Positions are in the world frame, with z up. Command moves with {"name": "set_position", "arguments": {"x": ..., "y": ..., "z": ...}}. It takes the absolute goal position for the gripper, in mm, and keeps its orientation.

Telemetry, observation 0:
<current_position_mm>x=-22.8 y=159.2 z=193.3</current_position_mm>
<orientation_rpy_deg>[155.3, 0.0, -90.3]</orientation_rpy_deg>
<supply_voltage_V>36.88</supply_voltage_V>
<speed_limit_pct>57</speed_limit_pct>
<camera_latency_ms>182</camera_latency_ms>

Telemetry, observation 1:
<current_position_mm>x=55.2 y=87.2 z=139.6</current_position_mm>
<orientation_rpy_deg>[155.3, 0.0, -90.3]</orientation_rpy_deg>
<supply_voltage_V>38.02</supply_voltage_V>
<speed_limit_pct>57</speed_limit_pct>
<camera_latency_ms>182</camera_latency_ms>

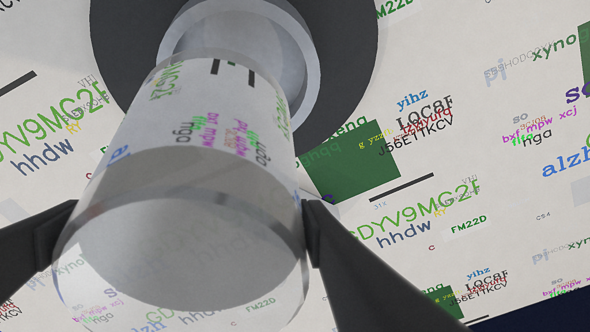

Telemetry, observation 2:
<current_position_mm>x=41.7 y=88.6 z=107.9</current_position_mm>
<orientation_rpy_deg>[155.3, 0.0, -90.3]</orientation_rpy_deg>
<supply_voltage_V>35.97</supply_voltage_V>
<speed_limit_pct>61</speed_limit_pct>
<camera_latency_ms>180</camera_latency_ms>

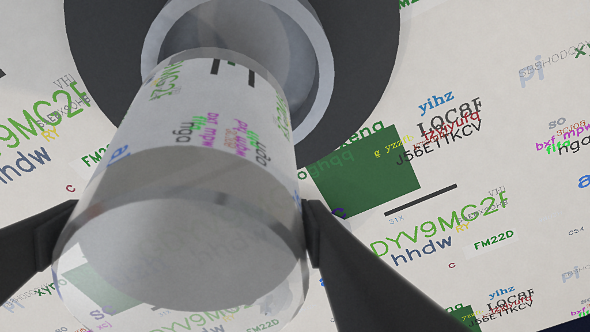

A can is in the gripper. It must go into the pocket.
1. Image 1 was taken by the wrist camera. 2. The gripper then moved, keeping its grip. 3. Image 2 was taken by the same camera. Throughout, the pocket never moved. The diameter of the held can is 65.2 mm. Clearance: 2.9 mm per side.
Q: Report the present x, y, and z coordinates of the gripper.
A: x=41.7 y=88.6 z=107.9
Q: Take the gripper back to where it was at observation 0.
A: {"name": "set_position", "arguments": {"x": -22.8, "y": 159.2, "z": 193.3}}
